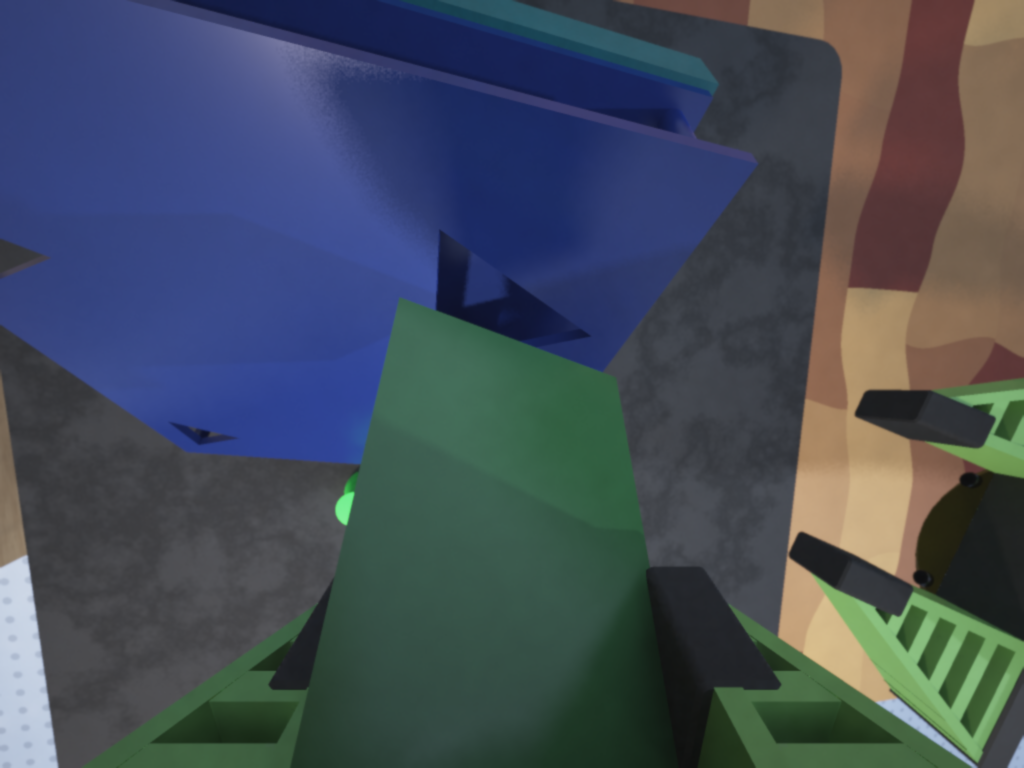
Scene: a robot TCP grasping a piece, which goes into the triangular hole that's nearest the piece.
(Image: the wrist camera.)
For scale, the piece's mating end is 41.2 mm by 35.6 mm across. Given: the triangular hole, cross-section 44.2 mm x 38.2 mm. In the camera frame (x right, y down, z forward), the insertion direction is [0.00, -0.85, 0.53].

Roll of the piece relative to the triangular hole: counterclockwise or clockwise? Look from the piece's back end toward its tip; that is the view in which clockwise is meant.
Counterclockwise
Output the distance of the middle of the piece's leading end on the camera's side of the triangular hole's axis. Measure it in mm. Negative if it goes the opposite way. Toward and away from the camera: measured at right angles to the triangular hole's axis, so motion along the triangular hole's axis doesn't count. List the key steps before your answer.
Tip at (491, 377), triangular hole at (490, 321)
Gap along the axis ≈ 20.4 mm
Pushed straight in, it lands at (494, 300)
Its miss has a component of 21.7 px toward the camera
Scale that way ≈ 3.1 px/mm
Offset = 21.7 / 3.1 = 7.0 mm
Answer: 7.0
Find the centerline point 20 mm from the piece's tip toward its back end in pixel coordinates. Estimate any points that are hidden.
(486, 481)
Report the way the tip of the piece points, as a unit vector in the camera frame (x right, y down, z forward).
[0.00, -0.85, 0.53]
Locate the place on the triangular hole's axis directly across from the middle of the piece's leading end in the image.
(486, 395)
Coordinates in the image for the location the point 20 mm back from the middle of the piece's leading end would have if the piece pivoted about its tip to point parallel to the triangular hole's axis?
(486, 481)
